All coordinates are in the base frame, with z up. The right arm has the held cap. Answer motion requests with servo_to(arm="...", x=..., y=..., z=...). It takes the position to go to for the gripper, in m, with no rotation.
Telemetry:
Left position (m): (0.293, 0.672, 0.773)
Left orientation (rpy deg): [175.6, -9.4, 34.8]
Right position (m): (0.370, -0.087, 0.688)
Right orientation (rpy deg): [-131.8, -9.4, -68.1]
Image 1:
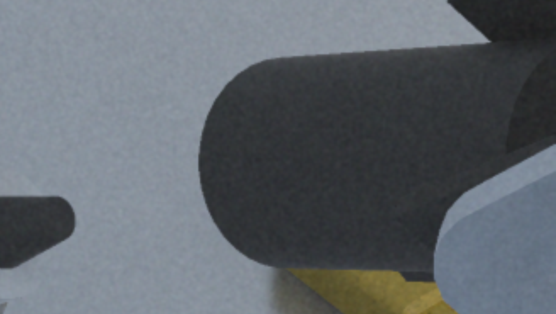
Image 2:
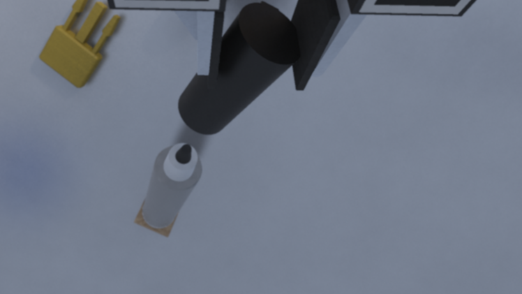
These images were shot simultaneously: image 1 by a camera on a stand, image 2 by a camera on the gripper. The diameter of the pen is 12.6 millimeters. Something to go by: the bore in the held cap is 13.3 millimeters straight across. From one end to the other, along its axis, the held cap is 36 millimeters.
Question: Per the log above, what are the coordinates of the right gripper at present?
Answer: (0.370, -0.087, 0.688)

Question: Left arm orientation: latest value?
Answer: [175.6, -9.4, 34.8]
